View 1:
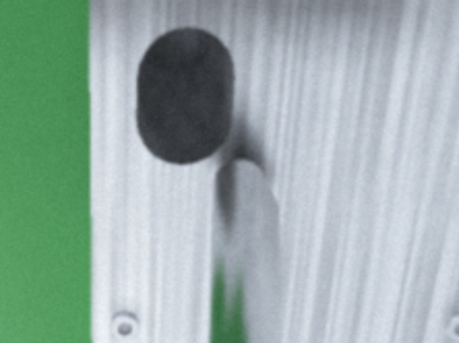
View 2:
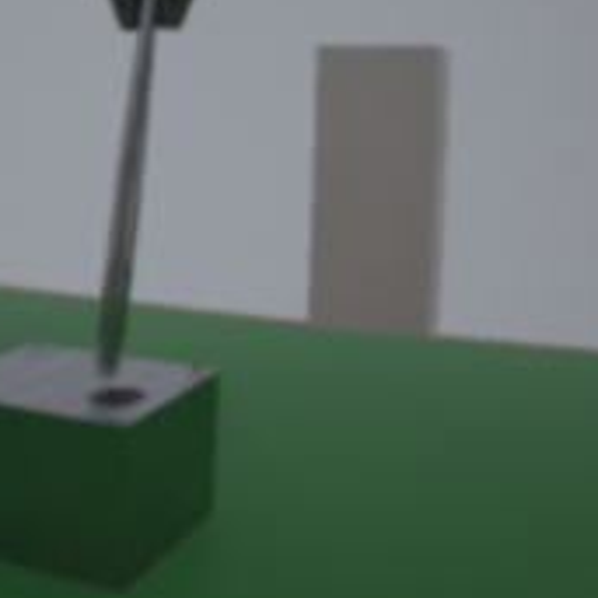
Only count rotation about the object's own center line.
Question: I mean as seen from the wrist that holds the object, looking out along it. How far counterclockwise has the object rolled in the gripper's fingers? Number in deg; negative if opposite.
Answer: 30
